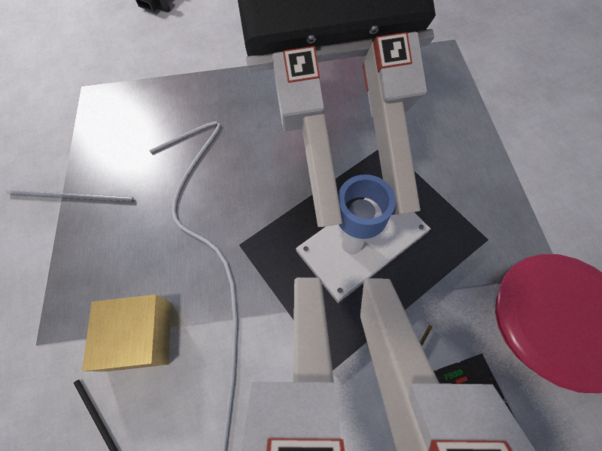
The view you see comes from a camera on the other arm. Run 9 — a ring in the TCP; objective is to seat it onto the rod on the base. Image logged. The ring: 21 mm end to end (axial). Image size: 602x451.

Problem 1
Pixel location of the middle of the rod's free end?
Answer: (362, 211)
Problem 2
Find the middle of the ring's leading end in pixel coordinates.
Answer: (361, 215)
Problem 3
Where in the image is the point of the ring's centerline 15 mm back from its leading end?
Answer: (365, 203)
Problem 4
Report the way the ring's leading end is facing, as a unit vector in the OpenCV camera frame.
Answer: [0.04, 0.40, 0.91]
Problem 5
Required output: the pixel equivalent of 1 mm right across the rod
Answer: 1.7
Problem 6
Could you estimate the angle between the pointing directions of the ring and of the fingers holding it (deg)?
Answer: 65.6°
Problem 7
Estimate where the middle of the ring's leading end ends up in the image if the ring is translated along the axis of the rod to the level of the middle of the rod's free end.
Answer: (361, 215)
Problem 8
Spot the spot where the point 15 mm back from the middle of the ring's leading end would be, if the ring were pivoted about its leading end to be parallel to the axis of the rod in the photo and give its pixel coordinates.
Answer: (365, 203)
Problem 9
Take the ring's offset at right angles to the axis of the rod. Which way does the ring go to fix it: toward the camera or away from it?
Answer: Away from the camera, 3.3 mm.
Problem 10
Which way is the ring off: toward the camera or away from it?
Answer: Toward the camera, 3.3 mm.
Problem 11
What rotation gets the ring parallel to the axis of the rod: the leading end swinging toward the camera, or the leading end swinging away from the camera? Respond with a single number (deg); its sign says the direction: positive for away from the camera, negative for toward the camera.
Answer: 0.1
